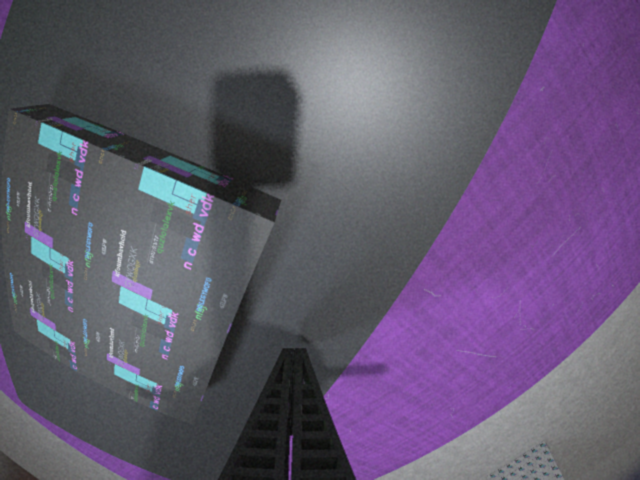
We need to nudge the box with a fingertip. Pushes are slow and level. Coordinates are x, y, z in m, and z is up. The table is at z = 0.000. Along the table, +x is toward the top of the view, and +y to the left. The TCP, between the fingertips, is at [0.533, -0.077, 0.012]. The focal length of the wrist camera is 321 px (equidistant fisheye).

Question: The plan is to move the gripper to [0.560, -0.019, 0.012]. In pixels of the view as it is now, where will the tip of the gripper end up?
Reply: [169, 309]

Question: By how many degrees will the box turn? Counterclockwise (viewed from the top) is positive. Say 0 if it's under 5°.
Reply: 0

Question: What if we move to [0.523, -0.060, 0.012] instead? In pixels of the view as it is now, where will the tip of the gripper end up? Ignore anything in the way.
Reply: [263, 370]
